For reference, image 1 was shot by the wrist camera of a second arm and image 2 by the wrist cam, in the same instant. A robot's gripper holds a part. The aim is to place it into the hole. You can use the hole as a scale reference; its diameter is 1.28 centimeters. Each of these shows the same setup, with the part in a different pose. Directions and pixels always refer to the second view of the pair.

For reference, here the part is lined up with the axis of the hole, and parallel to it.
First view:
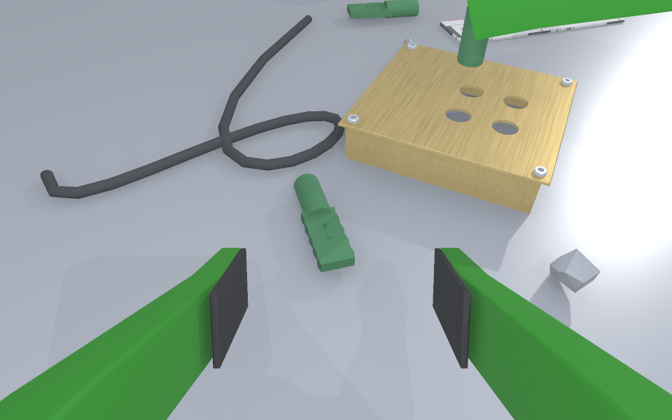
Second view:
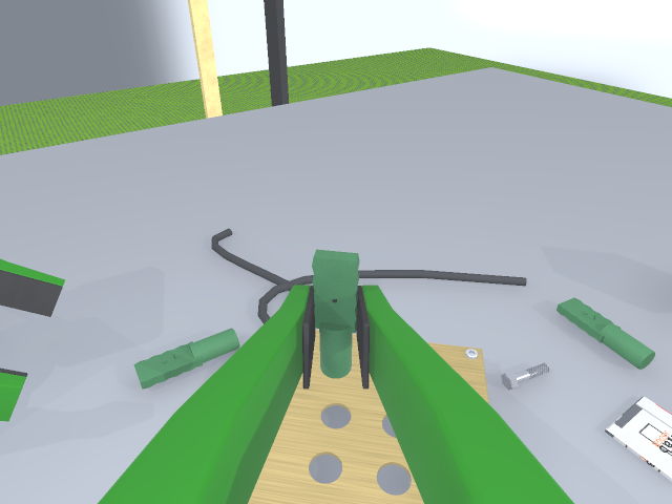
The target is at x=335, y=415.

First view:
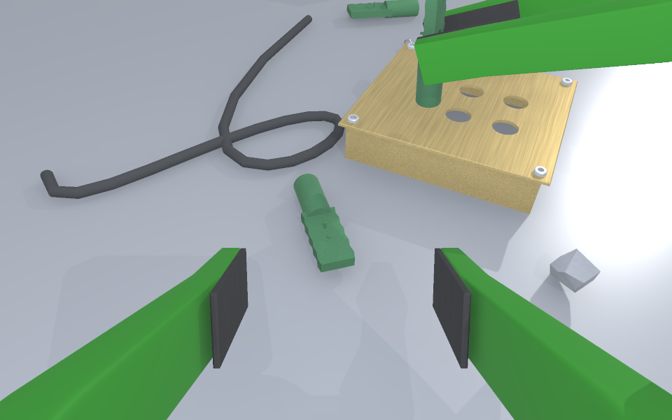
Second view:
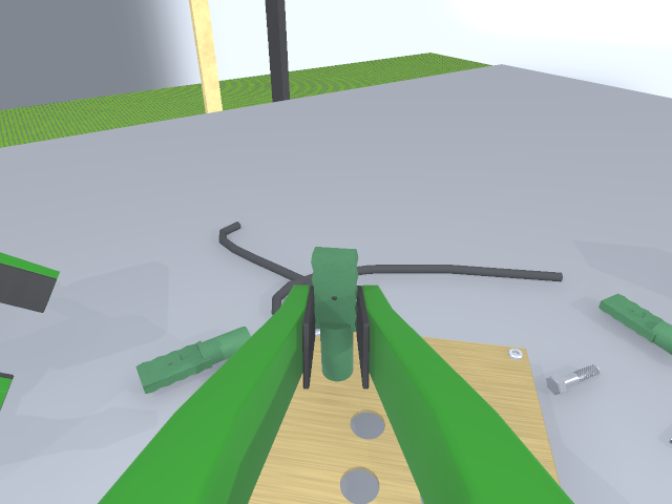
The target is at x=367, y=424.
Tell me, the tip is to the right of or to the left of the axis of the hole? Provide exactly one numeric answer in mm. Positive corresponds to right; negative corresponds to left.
-11.7
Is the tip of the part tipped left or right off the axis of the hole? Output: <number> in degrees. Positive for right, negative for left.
+1
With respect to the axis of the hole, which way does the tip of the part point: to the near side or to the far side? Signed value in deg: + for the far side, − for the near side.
-4
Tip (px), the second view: x=337, y=370
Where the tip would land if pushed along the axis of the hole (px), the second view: x=337, y=391

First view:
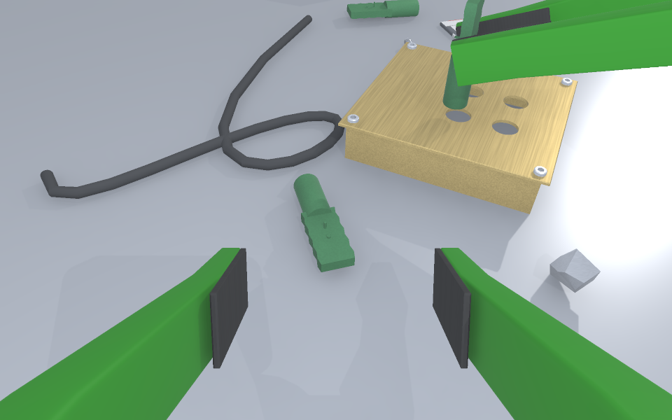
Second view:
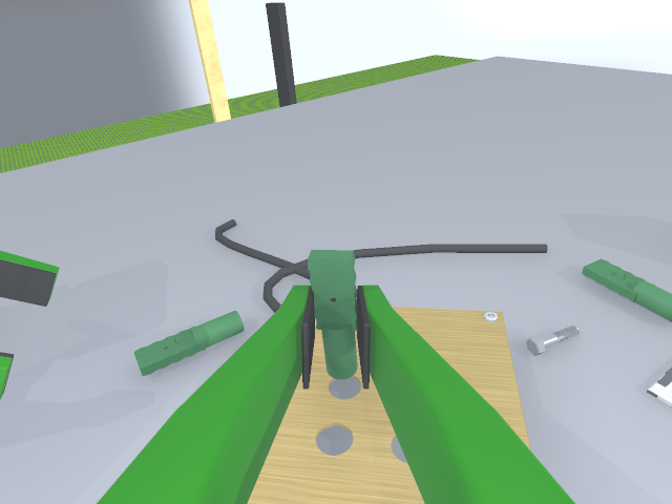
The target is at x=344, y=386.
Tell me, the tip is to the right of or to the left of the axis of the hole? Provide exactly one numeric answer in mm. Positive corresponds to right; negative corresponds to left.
-0.4
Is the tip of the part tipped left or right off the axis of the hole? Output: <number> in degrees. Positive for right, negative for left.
0
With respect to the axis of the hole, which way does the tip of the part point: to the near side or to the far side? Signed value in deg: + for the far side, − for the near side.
0
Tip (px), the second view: x=342, y=368
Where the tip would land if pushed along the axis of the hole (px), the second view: x=343, y=380

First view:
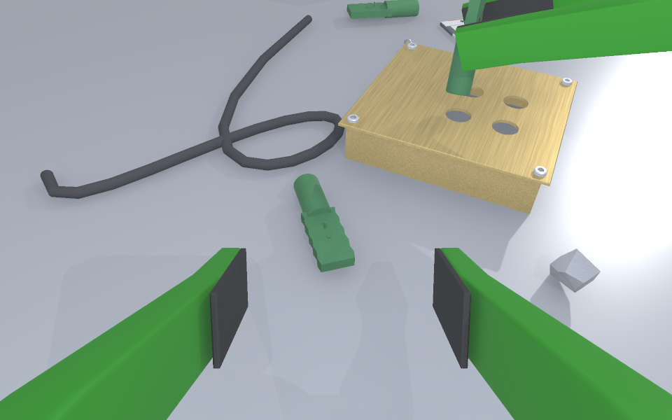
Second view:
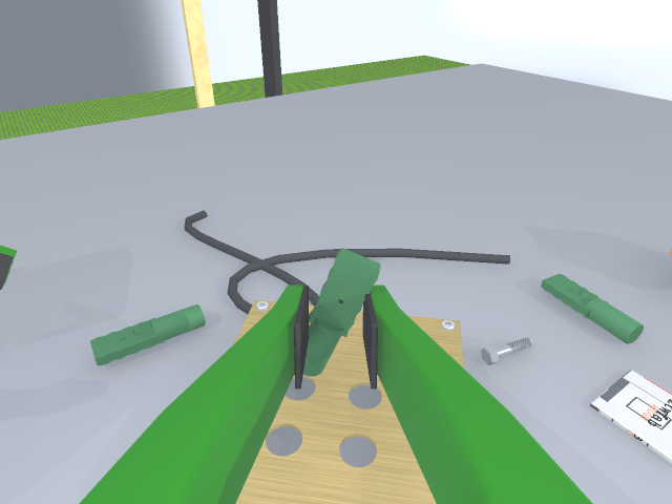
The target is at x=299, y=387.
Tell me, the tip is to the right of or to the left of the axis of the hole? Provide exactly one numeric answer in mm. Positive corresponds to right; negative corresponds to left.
+4.1
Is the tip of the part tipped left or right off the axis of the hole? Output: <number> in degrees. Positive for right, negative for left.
-21
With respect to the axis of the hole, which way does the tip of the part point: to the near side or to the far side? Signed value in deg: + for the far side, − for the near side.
+3
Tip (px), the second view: x=308, y=364
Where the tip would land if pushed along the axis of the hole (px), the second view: x=309, y=382

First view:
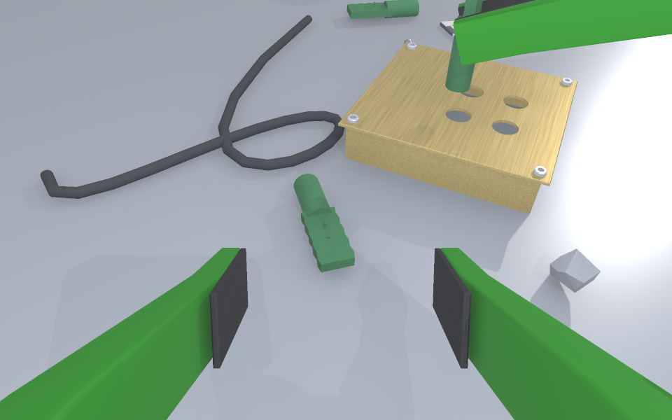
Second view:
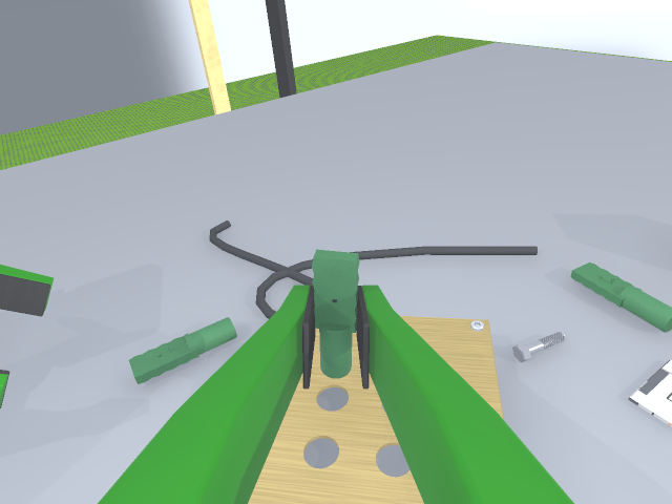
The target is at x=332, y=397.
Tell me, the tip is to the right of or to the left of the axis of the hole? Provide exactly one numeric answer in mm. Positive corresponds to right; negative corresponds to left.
+2.8
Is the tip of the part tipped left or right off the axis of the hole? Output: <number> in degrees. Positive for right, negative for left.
-5
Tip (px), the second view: x=335, y=367
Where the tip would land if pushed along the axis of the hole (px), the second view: x=338, y=390
